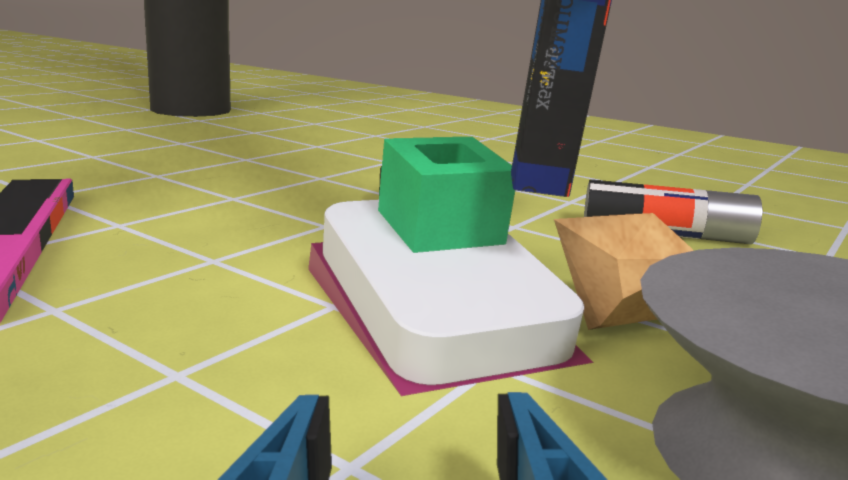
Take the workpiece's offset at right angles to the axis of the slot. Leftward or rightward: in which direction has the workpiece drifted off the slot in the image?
Rightward
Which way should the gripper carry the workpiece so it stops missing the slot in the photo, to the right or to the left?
It should carry it to the left.
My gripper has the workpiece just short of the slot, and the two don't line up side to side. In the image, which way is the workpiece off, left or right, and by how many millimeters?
Right, 27 mm
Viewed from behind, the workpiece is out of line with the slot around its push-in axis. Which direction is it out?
Clockwise
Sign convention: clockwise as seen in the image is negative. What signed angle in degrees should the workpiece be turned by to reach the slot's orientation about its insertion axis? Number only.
26
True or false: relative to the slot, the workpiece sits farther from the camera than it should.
False
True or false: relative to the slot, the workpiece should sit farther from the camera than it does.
True
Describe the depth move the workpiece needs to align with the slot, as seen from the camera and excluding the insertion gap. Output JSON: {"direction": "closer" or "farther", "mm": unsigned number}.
{"direction": "farther", "mm": 16}
